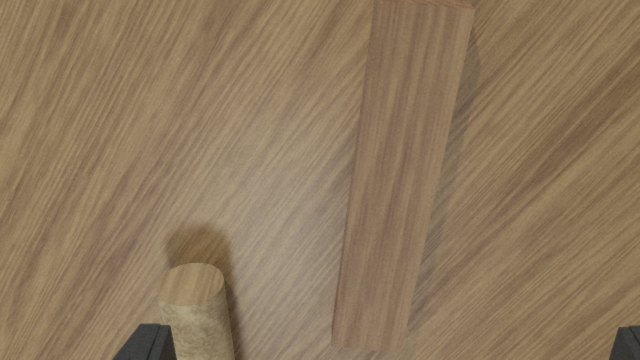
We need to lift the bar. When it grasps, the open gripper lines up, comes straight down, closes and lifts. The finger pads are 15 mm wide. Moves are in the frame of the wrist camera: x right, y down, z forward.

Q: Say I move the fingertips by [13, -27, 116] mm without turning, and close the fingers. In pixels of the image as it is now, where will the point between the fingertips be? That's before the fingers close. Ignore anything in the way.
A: [389, 197]

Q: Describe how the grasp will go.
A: It's held firmly, and lifts cleanly.
